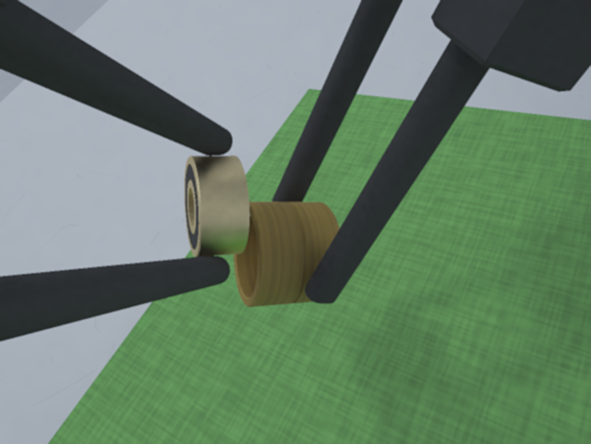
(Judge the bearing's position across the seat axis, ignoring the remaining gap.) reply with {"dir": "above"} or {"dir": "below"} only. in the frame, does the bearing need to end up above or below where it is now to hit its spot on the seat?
{"dir": "below"}
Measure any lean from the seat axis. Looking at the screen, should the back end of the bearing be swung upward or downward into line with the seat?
upward
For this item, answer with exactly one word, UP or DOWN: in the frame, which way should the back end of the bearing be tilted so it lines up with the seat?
UP
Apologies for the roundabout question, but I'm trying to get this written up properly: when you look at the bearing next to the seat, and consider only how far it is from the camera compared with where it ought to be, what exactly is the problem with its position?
It's too close to the camera
